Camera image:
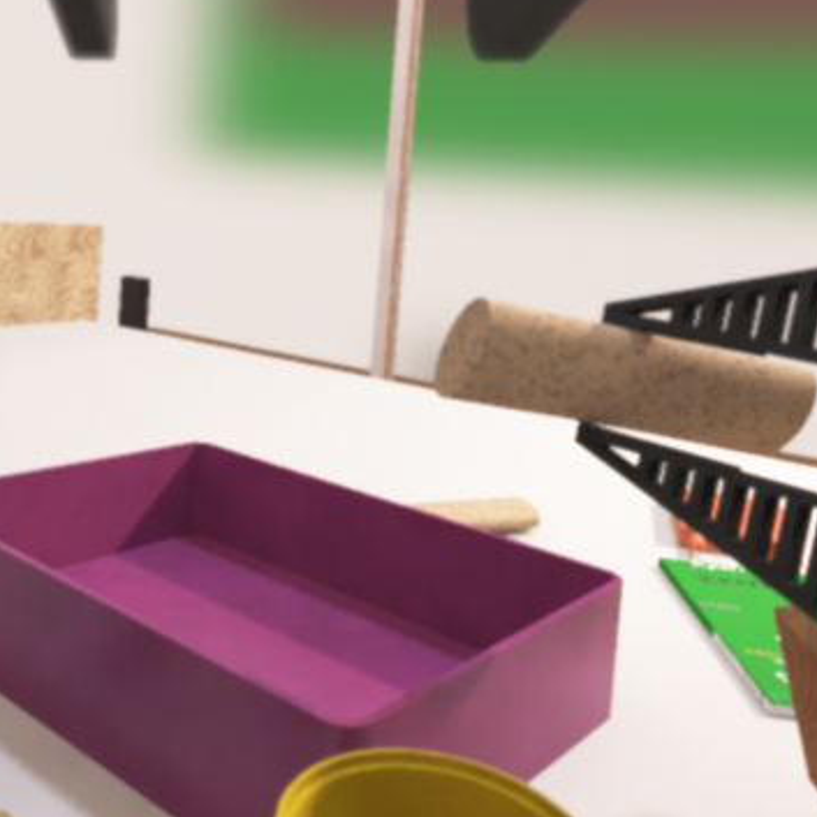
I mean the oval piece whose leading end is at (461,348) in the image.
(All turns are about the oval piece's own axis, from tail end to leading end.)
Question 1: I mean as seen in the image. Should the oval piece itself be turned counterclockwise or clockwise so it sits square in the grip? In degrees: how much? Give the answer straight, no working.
24° counterclockwise
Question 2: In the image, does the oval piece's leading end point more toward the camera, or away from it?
toward
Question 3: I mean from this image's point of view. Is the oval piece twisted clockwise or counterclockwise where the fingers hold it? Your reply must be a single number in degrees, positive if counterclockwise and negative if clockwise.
-24
